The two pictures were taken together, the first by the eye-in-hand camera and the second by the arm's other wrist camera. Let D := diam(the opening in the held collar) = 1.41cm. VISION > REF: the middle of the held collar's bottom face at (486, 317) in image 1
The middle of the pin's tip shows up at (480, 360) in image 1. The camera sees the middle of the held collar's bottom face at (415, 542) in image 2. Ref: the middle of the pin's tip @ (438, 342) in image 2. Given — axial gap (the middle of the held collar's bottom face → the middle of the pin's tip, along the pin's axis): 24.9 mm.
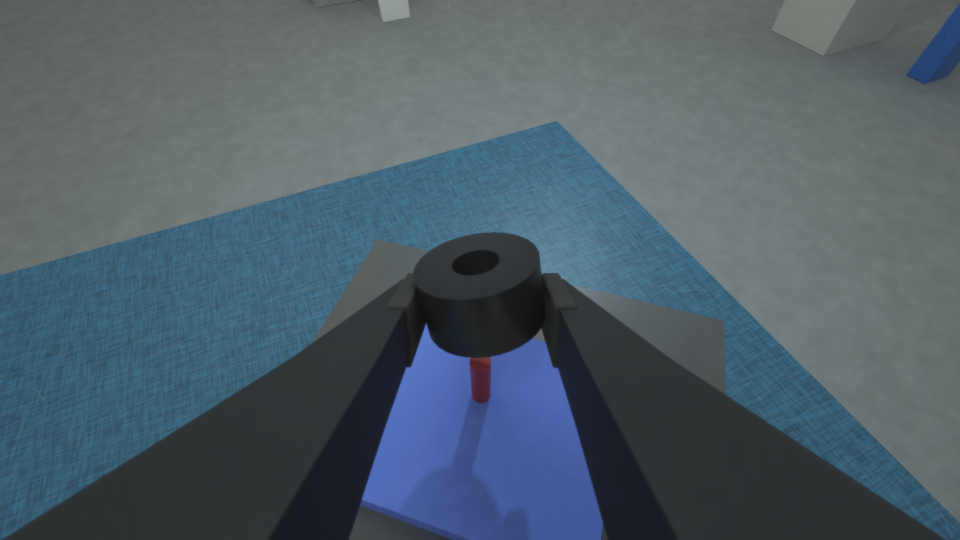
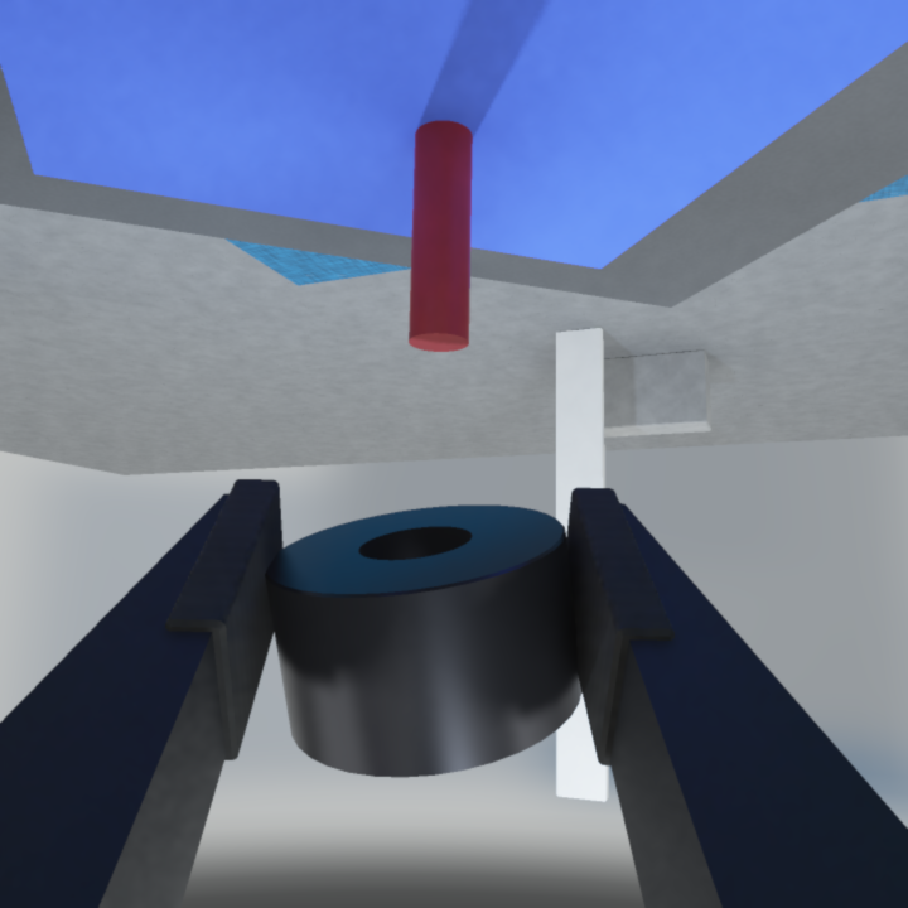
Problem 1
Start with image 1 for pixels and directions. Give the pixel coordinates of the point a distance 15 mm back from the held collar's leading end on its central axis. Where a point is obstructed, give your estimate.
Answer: (478, 277)
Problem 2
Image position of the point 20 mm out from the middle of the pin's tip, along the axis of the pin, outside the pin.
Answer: (479, 330)
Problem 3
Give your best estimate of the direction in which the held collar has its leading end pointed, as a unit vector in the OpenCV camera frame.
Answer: [0.16, 0.84, 0.51]
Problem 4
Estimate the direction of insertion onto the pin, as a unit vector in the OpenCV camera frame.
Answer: [0.02, 0.63, 0.78]
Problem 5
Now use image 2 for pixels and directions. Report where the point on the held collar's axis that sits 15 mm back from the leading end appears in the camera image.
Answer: (430, 657)
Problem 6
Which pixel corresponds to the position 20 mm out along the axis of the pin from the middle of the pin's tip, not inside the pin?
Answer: (435, 500)
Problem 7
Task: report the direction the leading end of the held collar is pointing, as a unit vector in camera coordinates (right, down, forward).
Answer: [-0.12, -0.98, -0.16]
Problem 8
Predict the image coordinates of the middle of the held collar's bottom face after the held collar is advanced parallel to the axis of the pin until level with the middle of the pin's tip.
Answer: (420, 346)
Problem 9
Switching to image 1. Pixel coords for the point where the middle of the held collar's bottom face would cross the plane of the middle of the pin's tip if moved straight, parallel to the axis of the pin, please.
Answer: (486, 356)
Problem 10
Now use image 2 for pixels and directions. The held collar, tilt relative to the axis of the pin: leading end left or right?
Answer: Left
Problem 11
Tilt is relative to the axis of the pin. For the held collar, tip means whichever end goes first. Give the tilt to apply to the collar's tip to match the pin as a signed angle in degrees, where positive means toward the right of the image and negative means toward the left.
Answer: +8.8°
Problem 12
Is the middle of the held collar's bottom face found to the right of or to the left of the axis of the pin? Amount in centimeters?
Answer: 0.2 cm left
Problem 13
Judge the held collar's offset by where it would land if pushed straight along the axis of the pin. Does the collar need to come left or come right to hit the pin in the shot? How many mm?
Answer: Right, 2 mm
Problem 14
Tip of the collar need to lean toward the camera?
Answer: No
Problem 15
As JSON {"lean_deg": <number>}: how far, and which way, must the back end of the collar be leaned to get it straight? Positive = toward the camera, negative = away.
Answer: {"lean_deg": 19.3}
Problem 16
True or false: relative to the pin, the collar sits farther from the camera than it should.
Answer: True
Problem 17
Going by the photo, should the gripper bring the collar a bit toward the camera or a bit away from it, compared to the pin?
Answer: A bit toward the camera, 2 mm.
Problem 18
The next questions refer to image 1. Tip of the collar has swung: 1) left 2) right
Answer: 2
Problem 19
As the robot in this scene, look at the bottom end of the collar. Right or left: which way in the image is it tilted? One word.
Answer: right
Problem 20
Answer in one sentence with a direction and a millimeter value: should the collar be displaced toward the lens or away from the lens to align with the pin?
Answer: It should be displaced 2 mm toward the lens.
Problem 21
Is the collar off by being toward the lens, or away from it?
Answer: Away from the lens, 2 mm.
